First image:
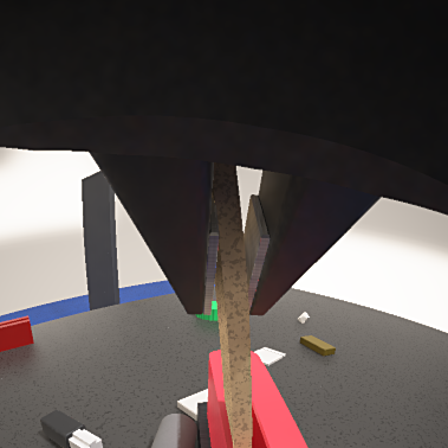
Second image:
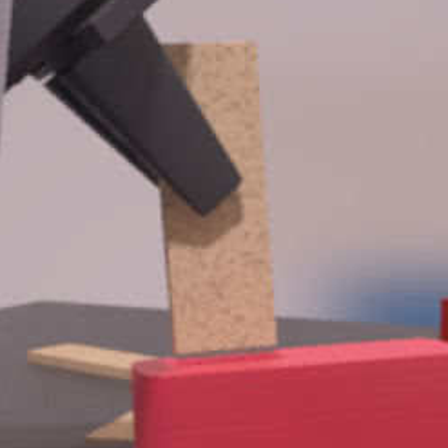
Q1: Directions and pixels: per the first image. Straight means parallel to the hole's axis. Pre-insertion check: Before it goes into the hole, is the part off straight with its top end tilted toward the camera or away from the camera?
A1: Its top end is tilted 3° toward the camera.
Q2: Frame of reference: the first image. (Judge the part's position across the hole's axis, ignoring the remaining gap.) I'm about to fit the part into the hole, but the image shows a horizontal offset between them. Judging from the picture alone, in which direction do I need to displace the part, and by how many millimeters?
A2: Right, 4.9 mm.
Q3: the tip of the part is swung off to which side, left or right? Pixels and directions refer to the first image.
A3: right
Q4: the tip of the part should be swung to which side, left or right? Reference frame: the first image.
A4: left
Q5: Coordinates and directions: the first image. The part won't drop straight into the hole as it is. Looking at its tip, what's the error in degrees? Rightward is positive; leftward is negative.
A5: +6°
